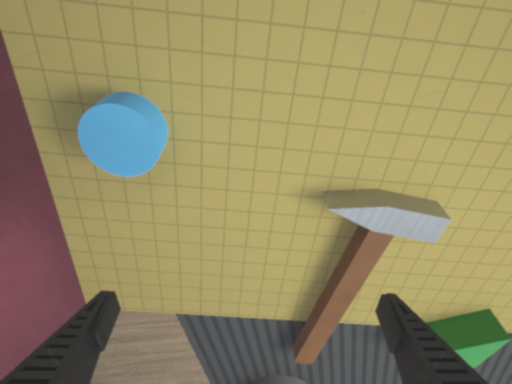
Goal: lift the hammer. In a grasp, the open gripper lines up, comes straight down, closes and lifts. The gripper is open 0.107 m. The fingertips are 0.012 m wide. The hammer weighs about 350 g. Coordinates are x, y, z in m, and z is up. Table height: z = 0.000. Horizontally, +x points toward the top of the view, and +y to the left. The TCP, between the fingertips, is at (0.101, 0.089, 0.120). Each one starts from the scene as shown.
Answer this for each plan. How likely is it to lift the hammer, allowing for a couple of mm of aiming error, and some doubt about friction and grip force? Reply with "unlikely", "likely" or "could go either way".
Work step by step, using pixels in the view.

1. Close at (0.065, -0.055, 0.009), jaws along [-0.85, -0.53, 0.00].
Open fingertips: (420, 155) and (455, 251)
Their height above the table: 0.009 m
Way in: clear.
The fingers overlap it by 0.015 m from their tips.
They meet a corner or a slope.
That's too steep for friction to hold.
Answer: unlikely

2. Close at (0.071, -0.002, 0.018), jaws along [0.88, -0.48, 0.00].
Open fingertips: (332, 255) and (430, 151)
Their height above the table: 0.018 m
Way in: clear.
The fingers overlap it by 0.006 m from their tips.
Width at the pads: 0.023 m
Once gripped, the pads press on it about 10° from head-on.
Weight: about 350 g
Center of mass: (383, 226), 0.024 m horizontally from the middle of where it's gripped
The pads can hold that.
Answer: likely

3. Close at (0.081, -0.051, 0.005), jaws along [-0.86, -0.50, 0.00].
Open fingertips: (420, 130) and (453, 234)
Their height above the table: 0.005 m
Way in: clear.
The fingers overlap it by 0.018 m from their tips.
They only catch its edge, so the first finger pushes it aside.
Answer: unlikely

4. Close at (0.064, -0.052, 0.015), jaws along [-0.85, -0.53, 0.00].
Open fingertips: (420, 161) and (456, 258)
Their height above the table: 0.015 m
Way in: clear.
The fingers overlap it by 0.008 m from their tips.
They meet a corner or a slope.
That's too steep for friction to hold.
Answer: unlikely

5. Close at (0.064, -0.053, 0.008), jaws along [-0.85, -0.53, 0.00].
Open fingertips: (417, 156) and (453, 251)
Their height above the table: 0.008 m
Way in: clear.
The fingers overlap it by 0.015 m from their tips.
They meet a corner or a slope.
That's too steep for friction to hold.
Answer: unlikely

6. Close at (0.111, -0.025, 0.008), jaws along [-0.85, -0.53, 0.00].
Open fingertips: (391, 87) and (436, 206)
Their height above the table: 0.008 m
Way in: a finger hits the hammer at (439, 222).
Answer: unlikely
